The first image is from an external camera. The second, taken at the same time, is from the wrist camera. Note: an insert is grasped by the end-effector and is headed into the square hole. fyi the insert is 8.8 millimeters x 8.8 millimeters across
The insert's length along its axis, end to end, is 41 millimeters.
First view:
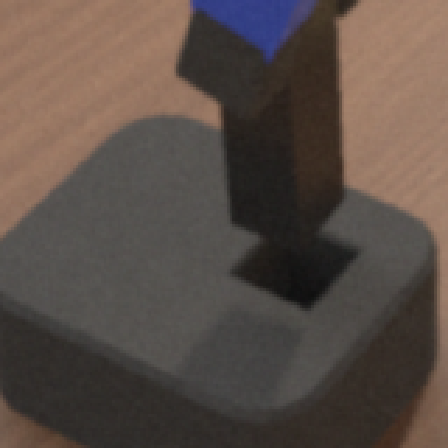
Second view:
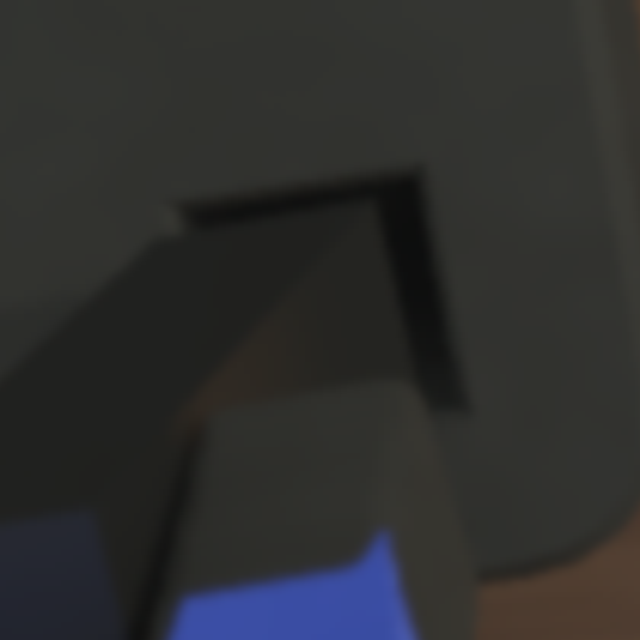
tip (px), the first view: [288, 211]
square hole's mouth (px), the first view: [296, 262]
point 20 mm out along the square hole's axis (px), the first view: [290, 125]
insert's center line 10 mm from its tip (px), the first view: [283, 148]
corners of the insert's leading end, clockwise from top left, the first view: [275, 168], [345, 198], [300, 255], [229, 223]
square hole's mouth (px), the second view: [318, 312]
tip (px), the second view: [290, 326]
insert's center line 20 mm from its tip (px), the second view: [164, 470]
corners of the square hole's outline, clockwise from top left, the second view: [175, 212], [416, 175], [460, 411], [222, 447]
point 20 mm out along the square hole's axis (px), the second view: [239, 419]
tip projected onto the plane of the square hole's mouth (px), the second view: [316, 292]
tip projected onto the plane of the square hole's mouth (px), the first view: [290, 258]
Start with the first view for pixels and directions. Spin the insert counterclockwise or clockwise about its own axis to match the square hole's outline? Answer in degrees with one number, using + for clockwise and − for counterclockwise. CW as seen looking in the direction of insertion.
2
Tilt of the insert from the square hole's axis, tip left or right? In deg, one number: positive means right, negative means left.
1
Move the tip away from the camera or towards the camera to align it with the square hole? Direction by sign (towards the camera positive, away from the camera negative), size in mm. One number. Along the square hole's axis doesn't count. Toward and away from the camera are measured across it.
0.6
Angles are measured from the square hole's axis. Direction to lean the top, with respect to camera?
Away from the camera.
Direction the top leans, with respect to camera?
Toward the camera.
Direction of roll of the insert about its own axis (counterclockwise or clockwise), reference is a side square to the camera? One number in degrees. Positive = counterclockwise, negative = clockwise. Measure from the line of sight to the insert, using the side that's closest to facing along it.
-35
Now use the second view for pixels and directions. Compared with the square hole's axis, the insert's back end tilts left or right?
left
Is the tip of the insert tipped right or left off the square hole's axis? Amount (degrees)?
4° right
